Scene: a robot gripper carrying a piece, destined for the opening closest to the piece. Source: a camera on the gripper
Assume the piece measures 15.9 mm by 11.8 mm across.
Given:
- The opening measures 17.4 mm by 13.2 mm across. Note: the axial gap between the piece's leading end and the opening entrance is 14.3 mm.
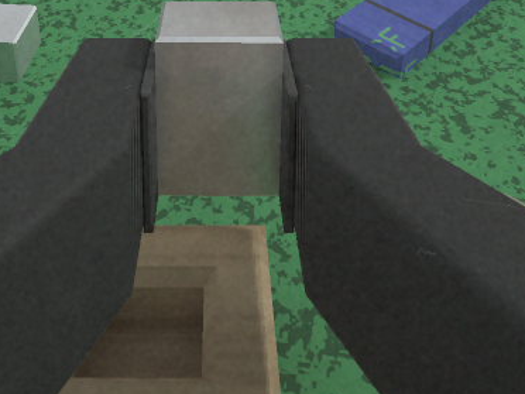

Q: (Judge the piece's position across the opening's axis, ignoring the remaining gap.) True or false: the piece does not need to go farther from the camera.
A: True

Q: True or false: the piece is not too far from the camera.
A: False

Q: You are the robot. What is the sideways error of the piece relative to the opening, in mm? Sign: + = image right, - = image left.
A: +11.5 mm

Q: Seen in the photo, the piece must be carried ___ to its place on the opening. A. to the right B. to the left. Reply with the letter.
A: B

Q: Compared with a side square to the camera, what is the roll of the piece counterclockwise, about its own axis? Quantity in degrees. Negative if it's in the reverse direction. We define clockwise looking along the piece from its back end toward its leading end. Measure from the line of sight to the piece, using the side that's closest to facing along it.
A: 0

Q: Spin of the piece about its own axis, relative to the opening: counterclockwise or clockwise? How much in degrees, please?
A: 0 deg

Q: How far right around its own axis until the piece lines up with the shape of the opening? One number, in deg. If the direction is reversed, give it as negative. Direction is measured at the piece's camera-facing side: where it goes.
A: 0
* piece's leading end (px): (218, 169)
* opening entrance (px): (136, 317)
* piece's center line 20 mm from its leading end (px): (219, 39)
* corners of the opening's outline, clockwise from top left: (79, 276), (203, 276), (201, 366), (57, 366)
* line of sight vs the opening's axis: 43 deg
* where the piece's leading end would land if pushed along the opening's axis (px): (218, 254)
